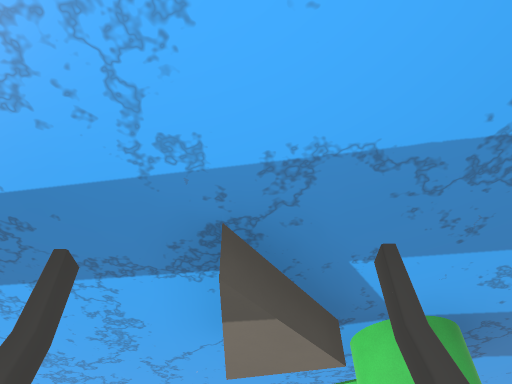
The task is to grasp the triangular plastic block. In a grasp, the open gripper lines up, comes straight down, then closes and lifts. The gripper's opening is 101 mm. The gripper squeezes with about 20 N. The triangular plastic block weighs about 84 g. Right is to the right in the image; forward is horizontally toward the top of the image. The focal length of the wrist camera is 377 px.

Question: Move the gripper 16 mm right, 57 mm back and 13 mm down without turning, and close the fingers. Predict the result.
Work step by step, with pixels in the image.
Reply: Open fingertips: (160, 303) and (376, 299)
Their height above the table: 13 mm
Way in: clear.
The fingers overlap it by 13 mm from their tips.
Width at the pads: 32 mm
Once gripped, the pads press on it about 20° from head-on.
Weight: about 84 g
Center of mass: (267, 324), 25 mm horizontally from the middle of where it's gripped
The pads can hold that.
Answer: It's held firmly, and lifts cleanly.

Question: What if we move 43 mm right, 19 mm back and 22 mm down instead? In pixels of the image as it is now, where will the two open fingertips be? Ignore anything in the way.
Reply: (212, 238) and (457, 234)

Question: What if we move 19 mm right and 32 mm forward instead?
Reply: (101, 192) and (472, 186)

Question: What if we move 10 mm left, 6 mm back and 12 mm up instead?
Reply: (38, 301) and (352, 296)

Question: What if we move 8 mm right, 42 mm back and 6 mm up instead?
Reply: (125, 329) and (374, 325)
